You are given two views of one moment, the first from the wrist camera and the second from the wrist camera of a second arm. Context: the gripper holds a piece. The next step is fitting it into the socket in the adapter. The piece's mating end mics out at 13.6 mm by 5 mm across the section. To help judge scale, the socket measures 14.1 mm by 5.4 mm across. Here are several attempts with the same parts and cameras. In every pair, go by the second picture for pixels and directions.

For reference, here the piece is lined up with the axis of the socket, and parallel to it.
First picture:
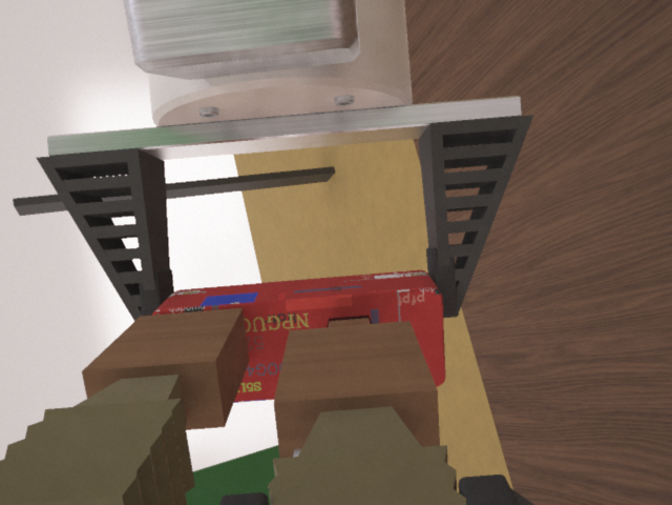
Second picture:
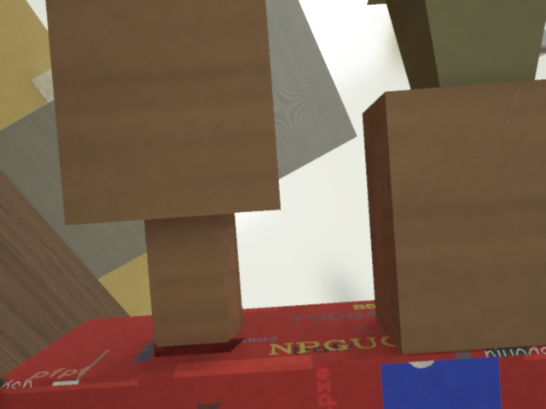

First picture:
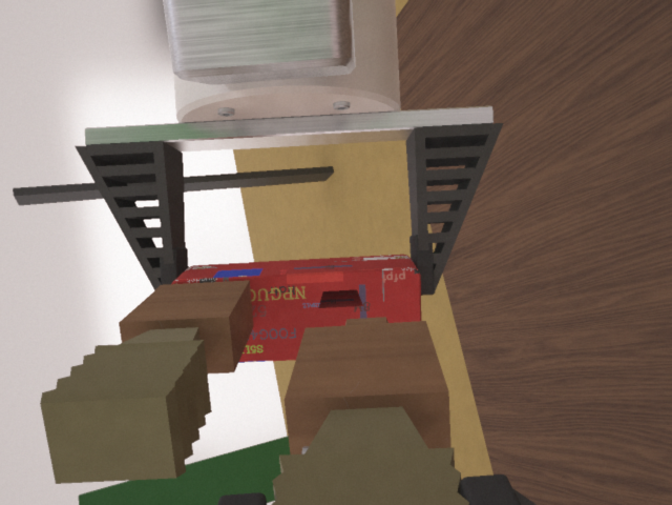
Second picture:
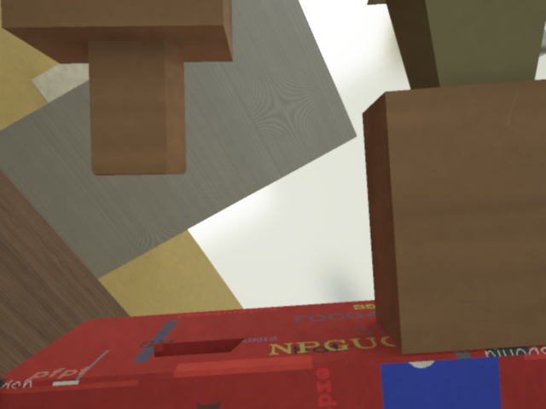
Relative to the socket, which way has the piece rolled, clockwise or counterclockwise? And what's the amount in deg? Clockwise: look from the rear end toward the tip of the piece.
Counterclockwise, 2°
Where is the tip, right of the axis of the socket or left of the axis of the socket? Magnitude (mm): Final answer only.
Left, 6.5 mm
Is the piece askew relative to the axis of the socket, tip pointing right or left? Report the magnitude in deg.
Left, 3°
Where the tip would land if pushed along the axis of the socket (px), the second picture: (149, 351)
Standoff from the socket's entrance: 25.5 mm

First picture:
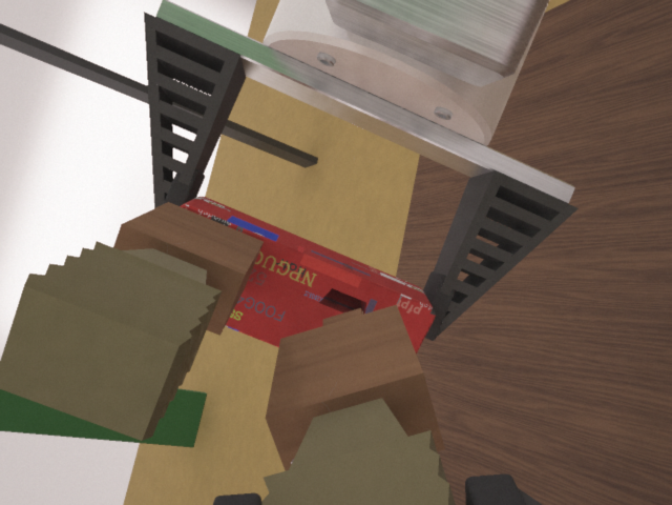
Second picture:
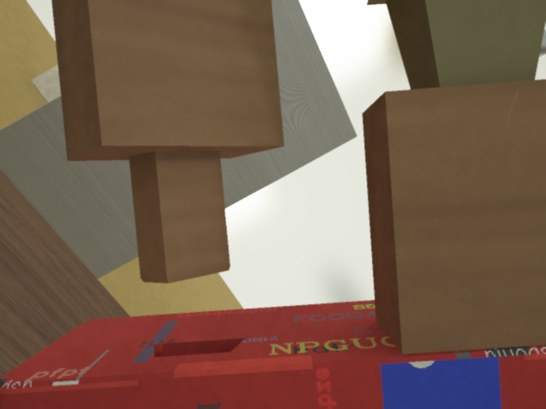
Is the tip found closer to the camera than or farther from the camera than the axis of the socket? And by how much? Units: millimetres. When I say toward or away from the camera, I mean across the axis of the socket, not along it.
Farther, 1.5 mm
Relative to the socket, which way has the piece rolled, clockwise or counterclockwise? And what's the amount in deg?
Counterclockwise, 40°
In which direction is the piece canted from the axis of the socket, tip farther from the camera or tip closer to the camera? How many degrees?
Closer, 1°
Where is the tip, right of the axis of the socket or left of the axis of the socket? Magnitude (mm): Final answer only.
Right, 0.3 mm
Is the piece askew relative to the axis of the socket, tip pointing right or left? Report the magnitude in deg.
Right, 1°
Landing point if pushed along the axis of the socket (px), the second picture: (197, 343)
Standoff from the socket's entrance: 10.2 mm

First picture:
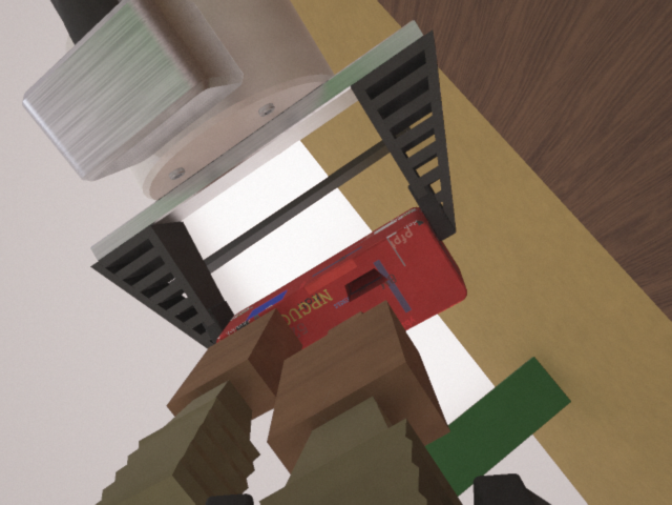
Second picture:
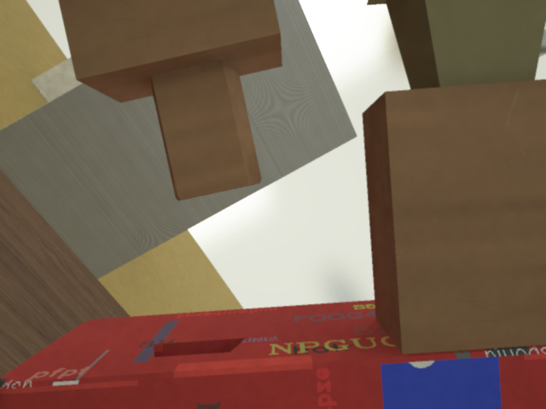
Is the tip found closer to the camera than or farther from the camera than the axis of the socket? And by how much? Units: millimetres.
Farther, 1.4 mm
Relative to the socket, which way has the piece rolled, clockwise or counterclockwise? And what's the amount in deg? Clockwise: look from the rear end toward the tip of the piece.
Clockwise, 1°
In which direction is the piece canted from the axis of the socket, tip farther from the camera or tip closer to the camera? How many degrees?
Closer, 2°
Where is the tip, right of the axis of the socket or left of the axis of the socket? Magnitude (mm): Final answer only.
Right, 4.7 mm
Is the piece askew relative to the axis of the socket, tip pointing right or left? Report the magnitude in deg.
Right, 8°
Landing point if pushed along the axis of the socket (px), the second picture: (227, 340)
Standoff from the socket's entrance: 22.1 mm
